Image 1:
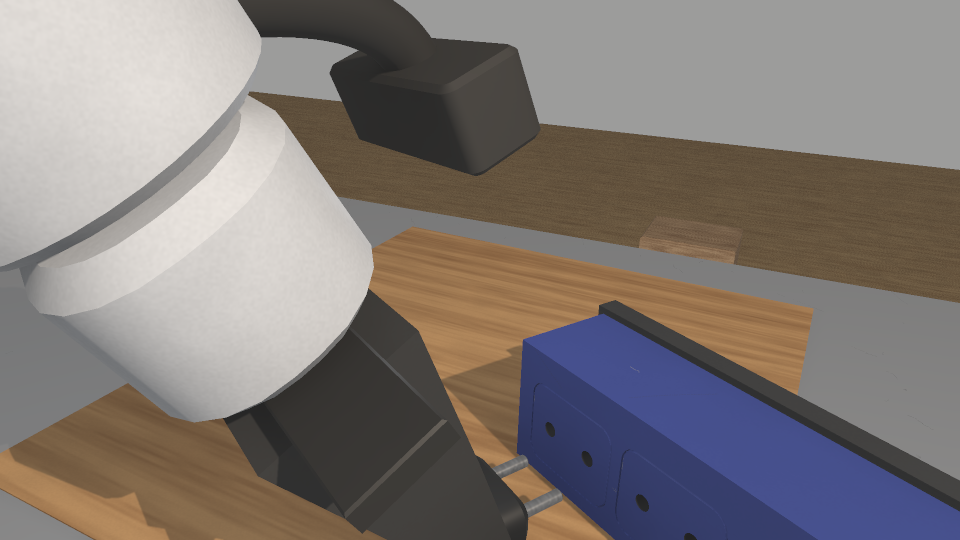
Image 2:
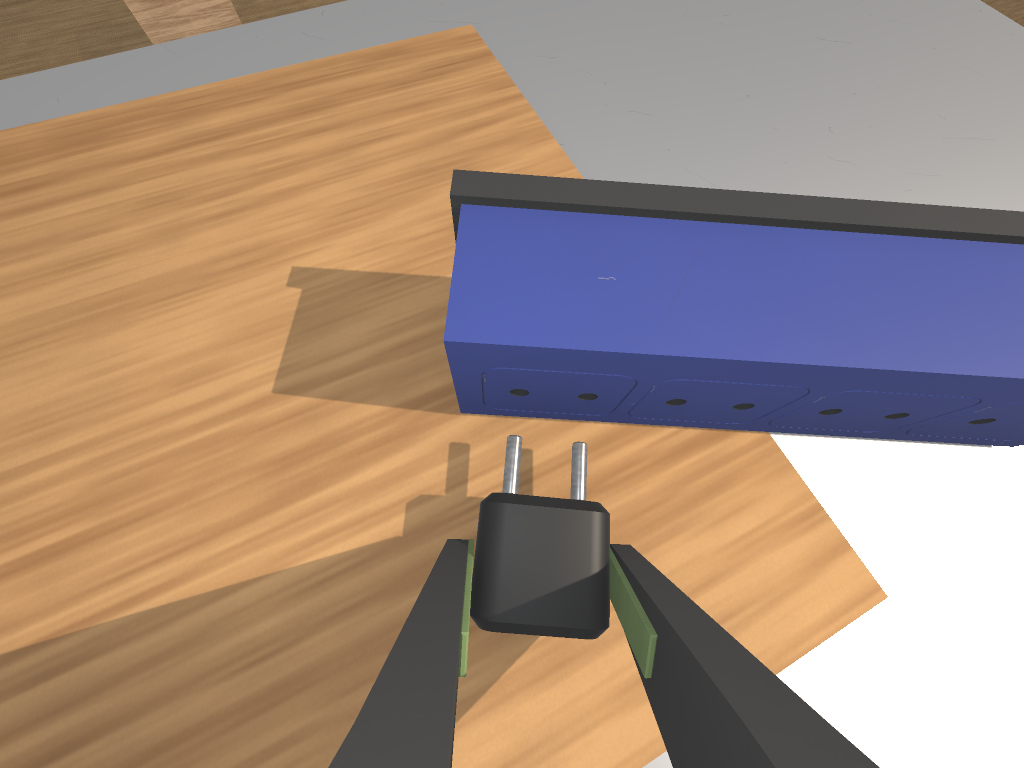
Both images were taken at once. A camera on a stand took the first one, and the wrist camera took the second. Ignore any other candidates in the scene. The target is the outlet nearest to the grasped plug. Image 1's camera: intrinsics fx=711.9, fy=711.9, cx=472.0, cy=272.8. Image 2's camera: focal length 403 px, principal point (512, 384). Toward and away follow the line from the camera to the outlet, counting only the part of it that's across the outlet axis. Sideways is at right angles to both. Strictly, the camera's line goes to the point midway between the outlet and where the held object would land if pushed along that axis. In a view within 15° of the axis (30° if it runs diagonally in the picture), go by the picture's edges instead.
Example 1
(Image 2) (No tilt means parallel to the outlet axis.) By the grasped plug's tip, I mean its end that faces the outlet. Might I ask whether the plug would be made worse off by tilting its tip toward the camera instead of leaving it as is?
Yes
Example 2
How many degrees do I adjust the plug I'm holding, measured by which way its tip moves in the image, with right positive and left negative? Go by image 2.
-2.3°
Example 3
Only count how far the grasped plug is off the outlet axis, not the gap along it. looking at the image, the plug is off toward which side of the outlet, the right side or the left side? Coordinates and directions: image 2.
the left side
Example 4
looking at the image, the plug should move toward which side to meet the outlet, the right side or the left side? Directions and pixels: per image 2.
the right side
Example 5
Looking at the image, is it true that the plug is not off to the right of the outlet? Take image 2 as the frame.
Yes
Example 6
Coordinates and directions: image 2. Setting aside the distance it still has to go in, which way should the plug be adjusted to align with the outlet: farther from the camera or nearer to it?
Nearer
